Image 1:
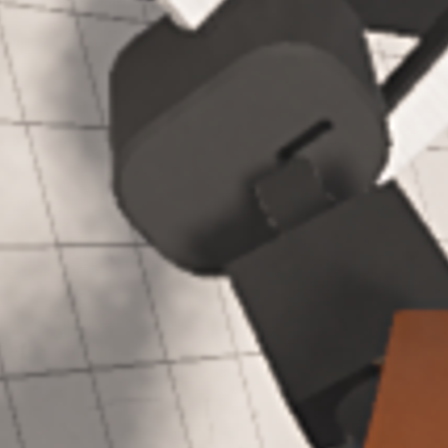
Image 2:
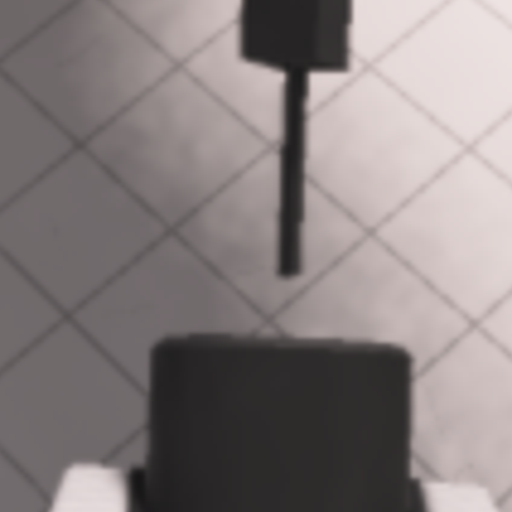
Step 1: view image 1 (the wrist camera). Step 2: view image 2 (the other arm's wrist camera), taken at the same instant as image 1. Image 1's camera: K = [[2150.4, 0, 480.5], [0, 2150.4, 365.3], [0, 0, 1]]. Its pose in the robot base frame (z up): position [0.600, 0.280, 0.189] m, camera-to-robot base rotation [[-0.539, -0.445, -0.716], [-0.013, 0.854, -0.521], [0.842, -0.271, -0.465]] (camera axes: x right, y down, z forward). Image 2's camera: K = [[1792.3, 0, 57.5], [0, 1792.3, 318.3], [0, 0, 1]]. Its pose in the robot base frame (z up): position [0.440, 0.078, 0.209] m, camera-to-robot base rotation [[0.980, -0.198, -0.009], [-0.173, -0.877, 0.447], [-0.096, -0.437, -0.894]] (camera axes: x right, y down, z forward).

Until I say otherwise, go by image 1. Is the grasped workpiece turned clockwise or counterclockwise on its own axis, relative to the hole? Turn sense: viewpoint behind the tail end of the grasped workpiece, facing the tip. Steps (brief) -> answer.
Across its tip, its midline runs from (253, 188) to (308, 159)
Matched to the hole, that would run from (257, 194) to (304, 154)
So it's rolled about 13° clockwise
Final answer: Clockwise
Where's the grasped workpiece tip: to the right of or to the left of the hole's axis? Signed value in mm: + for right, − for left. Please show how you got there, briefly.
Tip at (281, 174), hole at (304, 141)
Gap along the axis ≈ 6.0 mm
Pushed straight in, it lands at (276, 146)
Its miss has a component of 28.3 px left
Scale that way ≈ 9.34 px/mm
Offset = 28.3 / 9.34 = 3.0 mm
Final answer: -3.0
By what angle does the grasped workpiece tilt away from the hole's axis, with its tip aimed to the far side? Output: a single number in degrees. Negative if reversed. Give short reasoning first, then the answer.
Tip at (281, 174)
30 mm back along its center line: (352, 301)
If it were straight, that would be at (306, 332)
The difference has a component of 20.2 px to the near side
At about 8.88 px/mm, that's 20.2 / 8.88 = 2.3 mm
Its tail end leans asin(2.3 / 30) = 4° that way, so its tip points to the far side
Final answer: 4
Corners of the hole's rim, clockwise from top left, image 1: (275, 154), (325, 118), (333, 128), (283, 163)
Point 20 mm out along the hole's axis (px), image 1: (322, 237)
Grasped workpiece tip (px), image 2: (288, 276)
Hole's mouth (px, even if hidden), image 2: (271, 343)
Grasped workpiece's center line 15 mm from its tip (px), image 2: (295, 99)
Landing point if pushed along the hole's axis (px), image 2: (286, 346)
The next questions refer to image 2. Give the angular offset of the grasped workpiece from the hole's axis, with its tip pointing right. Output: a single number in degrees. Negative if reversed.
0
